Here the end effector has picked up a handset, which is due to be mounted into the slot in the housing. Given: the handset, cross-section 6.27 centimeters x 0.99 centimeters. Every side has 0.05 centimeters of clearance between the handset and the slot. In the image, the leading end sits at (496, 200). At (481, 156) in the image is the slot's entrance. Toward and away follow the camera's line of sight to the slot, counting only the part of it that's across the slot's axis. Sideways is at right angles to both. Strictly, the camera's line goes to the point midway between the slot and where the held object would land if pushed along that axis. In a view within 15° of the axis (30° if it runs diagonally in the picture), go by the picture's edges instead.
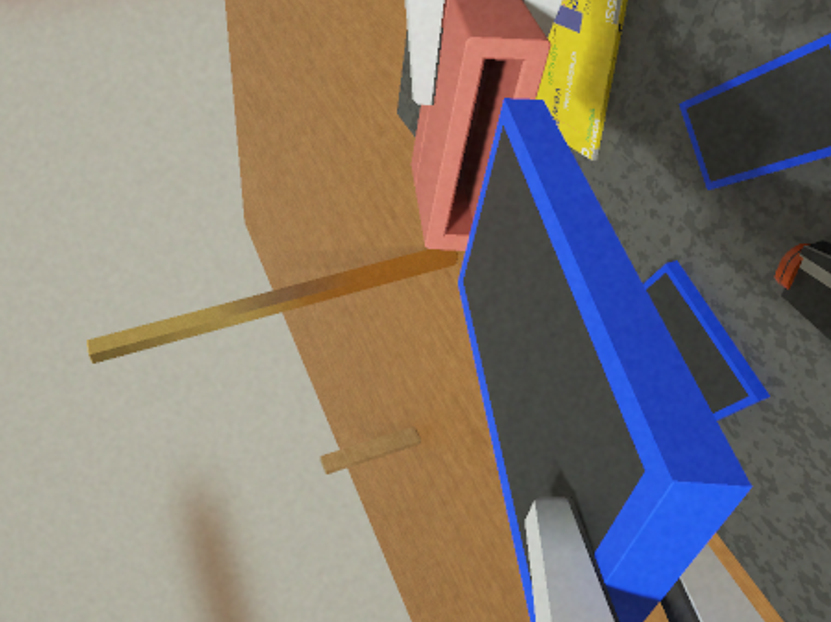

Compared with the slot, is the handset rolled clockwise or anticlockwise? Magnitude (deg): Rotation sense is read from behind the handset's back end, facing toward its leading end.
0°
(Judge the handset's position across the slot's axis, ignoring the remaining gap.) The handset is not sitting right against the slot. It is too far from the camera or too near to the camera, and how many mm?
Too near to the camera, by 2.5 mm.
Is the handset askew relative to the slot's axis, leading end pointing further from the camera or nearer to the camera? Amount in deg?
0°
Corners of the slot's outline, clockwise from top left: (485, 60), (523, 62), (477, 237), (446, 235)
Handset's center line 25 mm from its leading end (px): (514, 254)
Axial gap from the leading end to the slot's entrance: 28.3 mm
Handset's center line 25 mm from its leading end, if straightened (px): (514, 254)
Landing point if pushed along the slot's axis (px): (479, 150)
